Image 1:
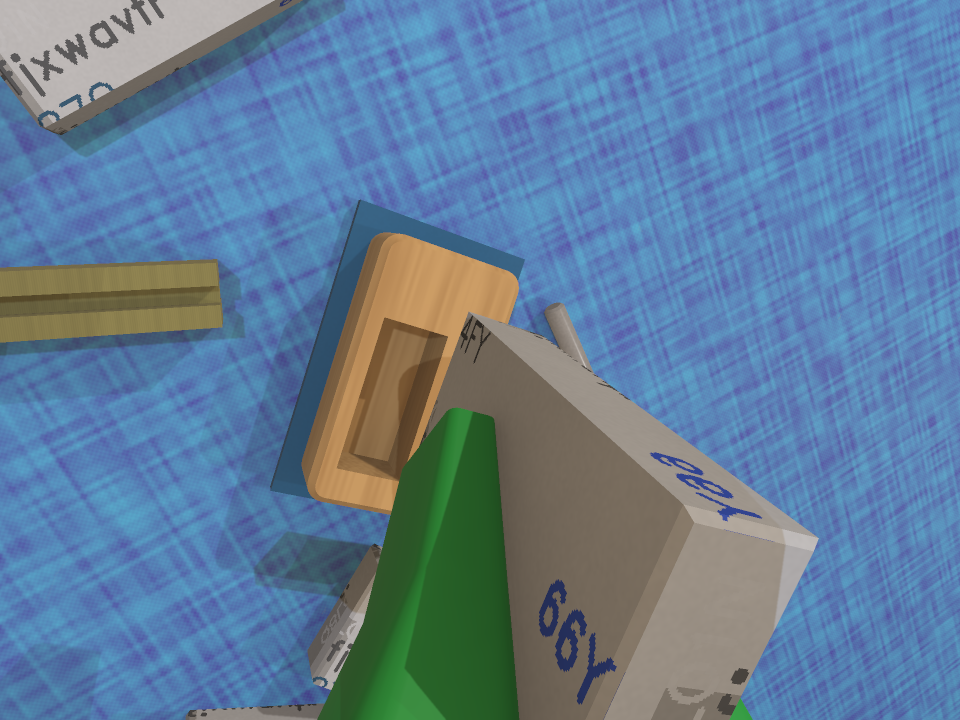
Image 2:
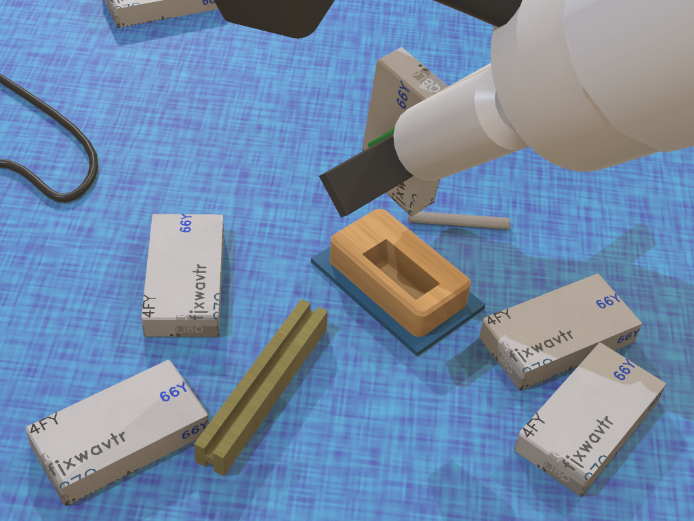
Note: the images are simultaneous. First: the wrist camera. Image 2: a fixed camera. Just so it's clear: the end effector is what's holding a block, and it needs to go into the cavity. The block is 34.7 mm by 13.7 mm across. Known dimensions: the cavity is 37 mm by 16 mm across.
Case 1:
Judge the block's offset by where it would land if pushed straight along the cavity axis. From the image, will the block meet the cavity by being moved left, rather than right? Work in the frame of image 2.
No
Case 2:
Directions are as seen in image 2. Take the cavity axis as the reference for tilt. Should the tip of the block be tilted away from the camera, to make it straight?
No
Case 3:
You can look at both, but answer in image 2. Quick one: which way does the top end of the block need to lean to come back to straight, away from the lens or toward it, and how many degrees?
Away from the lens, 6°
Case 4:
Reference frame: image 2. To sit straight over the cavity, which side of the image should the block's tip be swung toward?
Right
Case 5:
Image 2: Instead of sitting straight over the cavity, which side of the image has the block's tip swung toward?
Left
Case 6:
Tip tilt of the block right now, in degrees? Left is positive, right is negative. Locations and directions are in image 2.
+3°
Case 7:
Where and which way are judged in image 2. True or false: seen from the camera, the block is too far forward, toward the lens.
False
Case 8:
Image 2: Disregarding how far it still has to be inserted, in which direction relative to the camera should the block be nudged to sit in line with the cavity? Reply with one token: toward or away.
toward
